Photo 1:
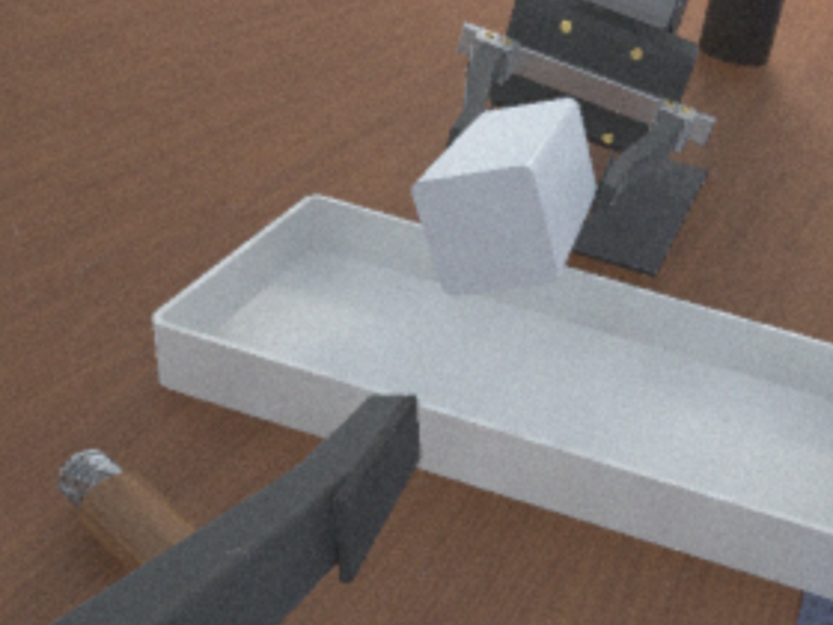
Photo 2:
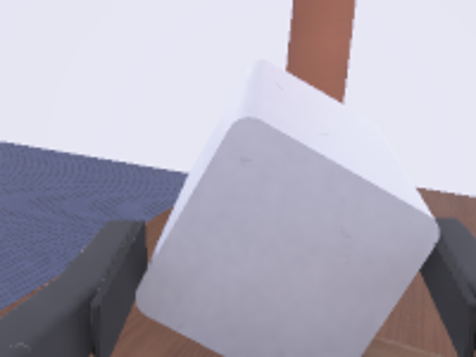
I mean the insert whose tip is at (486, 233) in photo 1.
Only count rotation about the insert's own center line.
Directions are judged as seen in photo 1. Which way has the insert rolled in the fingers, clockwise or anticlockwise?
anticlockwise
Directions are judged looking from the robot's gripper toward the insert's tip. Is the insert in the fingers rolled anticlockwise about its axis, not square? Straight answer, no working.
no
